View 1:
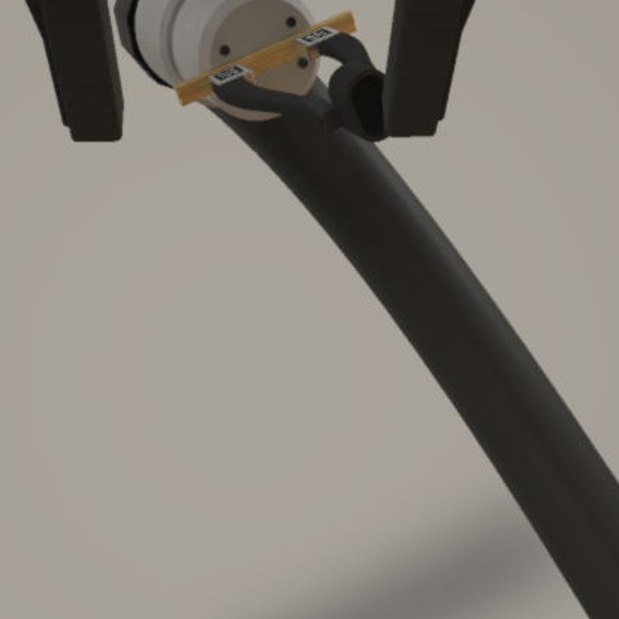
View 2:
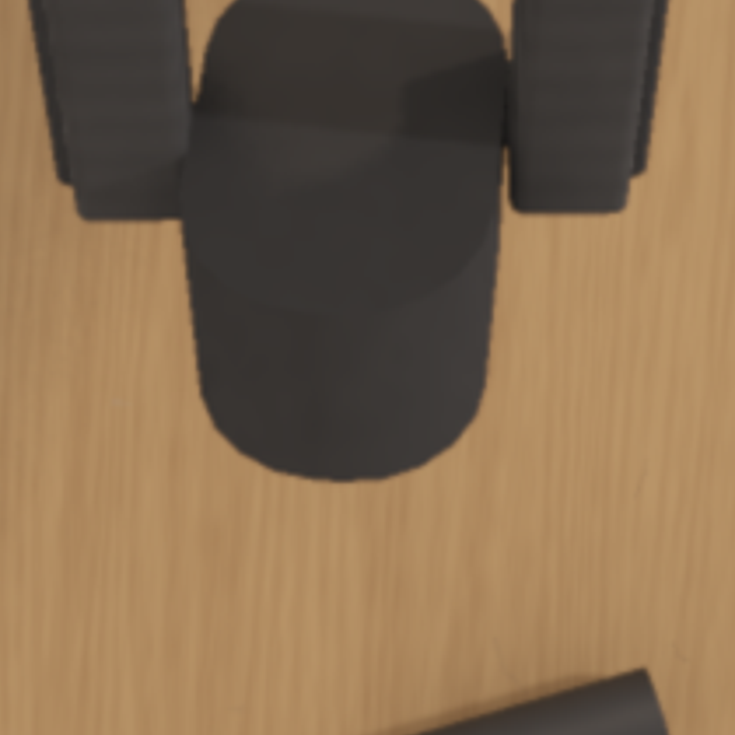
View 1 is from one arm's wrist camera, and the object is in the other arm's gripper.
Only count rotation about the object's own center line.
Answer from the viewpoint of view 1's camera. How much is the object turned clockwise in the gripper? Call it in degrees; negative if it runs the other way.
-7
